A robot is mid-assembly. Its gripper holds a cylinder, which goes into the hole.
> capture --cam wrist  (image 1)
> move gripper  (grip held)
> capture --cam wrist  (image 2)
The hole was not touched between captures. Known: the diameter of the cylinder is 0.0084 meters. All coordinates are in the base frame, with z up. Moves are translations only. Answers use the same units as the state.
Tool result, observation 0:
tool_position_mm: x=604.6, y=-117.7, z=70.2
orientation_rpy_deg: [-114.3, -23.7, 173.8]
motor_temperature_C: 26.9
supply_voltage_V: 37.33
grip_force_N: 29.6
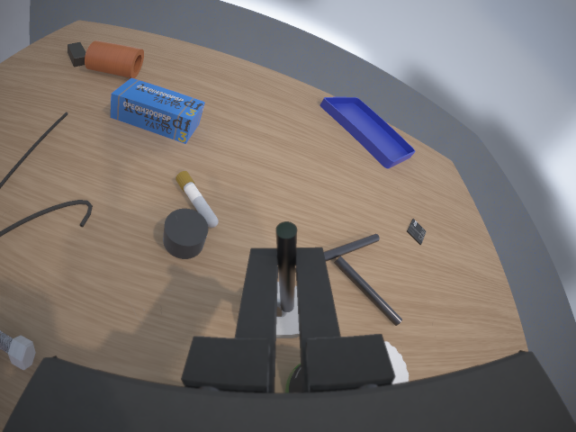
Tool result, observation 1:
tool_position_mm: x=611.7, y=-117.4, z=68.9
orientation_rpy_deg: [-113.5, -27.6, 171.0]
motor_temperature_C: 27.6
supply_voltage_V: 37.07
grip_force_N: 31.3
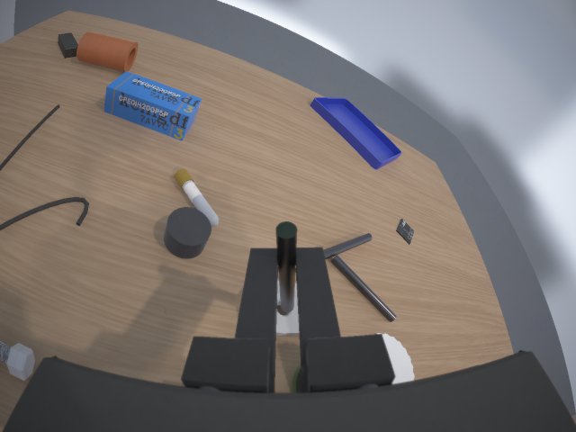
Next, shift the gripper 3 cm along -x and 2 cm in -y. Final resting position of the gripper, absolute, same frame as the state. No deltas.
x=581.7, y=-137.4, z=68.9

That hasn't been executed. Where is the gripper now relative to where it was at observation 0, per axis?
x=7.1, y=0.3, z=-1.3

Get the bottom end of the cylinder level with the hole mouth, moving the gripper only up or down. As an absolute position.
x=611.7, y=-117.4, z=64.8

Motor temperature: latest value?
27.6 C
